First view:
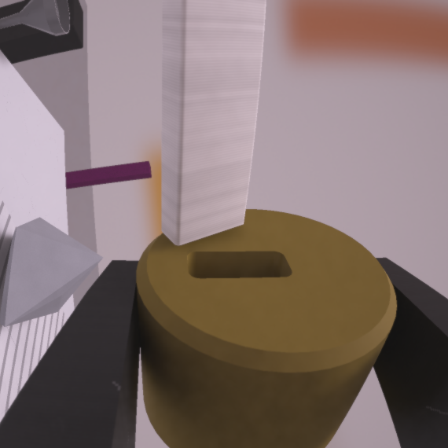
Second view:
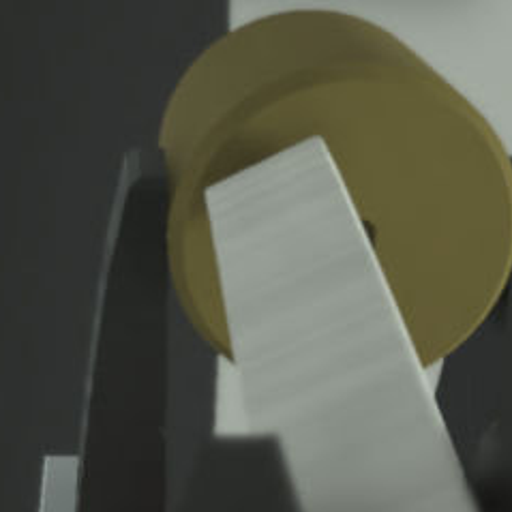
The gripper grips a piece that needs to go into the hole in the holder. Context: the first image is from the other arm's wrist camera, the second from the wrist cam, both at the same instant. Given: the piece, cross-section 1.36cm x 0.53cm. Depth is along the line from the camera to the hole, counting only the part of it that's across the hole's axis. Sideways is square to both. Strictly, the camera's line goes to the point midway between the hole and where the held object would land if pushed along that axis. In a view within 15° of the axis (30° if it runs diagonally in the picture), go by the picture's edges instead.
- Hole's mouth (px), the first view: (239,263)
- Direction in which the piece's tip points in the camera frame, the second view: [-0.01, -0.58, 0.81]
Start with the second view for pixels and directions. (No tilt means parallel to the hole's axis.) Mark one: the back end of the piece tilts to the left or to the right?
left
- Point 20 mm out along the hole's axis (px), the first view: (252,130)
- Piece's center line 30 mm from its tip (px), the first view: (214,37)
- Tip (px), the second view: (271,182)
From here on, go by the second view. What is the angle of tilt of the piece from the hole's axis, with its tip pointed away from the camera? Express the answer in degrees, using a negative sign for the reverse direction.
-5.3
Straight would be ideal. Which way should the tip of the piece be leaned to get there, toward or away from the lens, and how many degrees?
Away from the lens, 5.3°
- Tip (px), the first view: (203,226)
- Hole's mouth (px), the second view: (306,249)
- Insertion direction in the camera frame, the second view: [-0.01, -0.50, 0.87]
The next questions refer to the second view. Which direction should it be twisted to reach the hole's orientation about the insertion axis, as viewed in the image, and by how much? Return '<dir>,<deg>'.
clockwise,29.2
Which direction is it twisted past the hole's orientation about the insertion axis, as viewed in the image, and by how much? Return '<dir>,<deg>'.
counterclockwise,29.2
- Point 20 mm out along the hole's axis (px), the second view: (341,337)
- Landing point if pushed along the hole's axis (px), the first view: (203,236)
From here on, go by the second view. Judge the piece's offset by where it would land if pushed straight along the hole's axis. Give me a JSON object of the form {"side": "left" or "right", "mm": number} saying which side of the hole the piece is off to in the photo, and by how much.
{"side": "left", "mm": 0.9}
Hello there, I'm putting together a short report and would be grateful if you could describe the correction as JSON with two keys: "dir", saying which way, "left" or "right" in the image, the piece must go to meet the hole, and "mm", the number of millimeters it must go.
{"dir": "right", "mm": 0.9}
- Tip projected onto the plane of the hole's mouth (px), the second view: (269,176)
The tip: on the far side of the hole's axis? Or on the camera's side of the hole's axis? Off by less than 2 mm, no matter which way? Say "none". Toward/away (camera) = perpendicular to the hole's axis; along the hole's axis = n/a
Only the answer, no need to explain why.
Camera's side
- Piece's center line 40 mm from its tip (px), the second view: (344,427)
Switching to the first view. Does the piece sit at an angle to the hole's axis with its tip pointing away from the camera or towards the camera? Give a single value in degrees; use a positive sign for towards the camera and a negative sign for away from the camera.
-5.5
